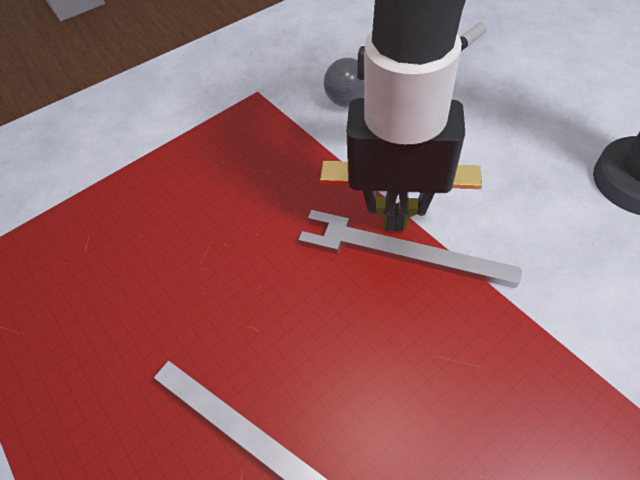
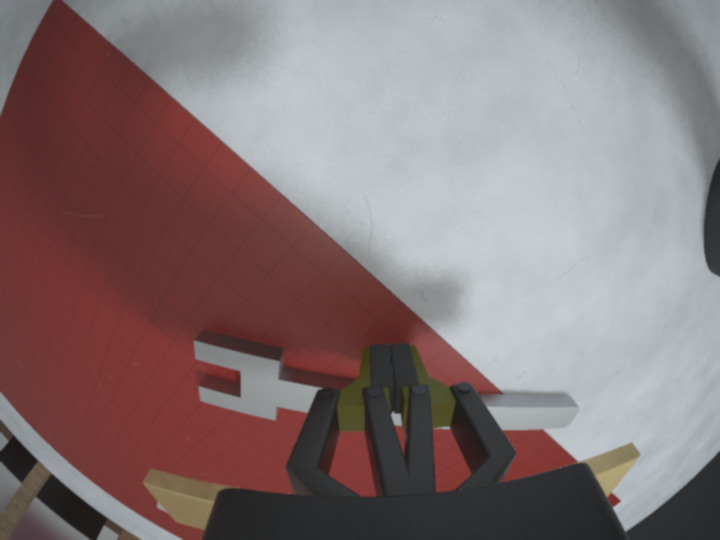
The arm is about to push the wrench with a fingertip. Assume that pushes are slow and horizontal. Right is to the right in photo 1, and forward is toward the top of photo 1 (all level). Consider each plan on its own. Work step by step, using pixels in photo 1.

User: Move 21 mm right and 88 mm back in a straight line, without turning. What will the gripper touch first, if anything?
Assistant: Path of the gripper's tip: (394, 224) to (428, 306)
Height above the table: 6 mm to 6 mm
After 12 mm, a finger hits the wrench at (389, 237).
Answer: The wrench

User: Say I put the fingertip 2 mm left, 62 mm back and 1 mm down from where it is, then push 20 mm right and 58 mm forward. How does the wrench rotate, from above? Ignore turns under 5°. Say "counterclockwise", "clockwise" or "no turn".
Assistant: Center of mass: (397, 249)
Path: (398, 281) to (413, 227)
Looking along the push, its line passes 9 mm right of the center of mass.
Pushing on the right turns it counterclockwise.
Answer: counterclockwise

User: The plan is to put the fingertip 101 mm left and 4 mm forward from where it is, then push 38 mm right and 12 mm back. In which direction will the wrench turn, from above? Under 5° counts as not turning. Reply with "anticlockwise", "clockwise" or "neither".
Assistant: Center of mass: (397, 249)
Path: (291, 225) to (330, 234)
The line of the push goes through the center of mass.
That leaves almost no lever to turn it.
Answer: neither
